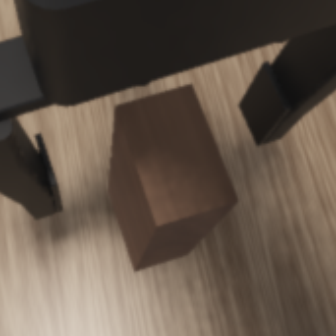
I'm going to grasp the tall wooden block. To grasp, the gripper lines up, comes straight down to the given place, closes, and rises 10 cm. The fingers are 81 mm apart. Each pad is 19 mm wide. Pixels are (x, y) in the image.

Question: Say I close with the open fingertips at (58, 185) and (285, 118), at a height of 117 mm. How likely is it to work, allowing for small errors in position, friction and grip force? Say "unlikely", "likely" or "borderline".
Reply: borderline
